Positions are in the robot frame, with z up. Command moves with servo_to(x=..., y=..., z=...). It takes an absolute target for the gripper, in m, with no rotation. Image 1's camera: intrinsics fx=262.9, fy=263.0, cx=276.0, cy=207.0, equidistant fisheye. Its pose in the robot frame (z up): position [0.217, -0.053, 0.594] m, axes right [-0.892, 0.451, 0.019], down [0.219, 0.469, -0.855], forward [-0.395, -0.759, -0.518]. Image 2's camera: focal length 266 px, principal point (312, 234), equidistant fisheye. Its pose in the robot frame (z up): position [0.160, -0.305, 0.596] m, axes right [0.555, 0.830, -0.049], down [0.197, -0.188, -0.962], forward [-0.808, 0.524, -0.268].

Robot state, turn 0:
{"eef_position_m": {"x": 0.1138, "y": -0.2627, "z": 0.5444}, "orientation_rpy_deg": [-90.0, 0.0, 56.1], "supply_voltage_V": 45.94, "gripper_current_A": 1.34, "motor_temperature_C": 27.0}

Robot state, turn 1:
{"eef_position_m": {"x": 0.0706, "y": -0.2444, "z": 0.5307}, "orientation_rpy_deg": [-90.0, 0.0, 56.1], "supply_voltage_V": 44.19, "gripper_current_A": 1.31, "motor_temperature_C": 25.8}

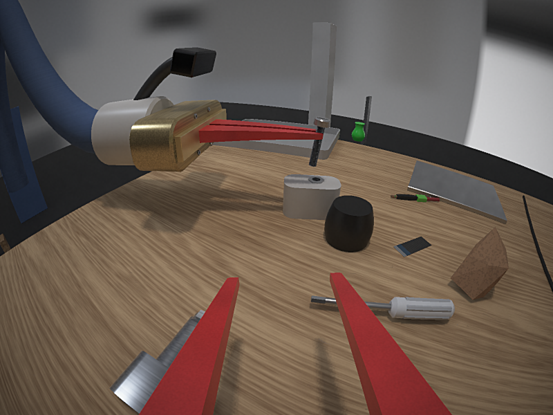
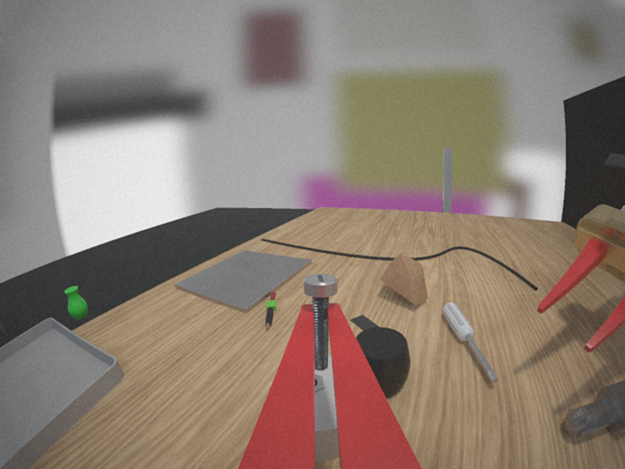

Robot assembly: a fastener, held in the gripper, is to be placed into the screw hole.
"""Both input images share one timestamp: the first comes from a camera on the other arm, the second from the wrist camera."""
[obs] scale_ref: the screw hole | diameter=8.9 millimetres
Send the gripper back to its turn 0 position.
servo_to(x=0.1138, y=-0.2627, z=0.5444)
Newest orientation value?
[-90.0, 0.0, 56.1]
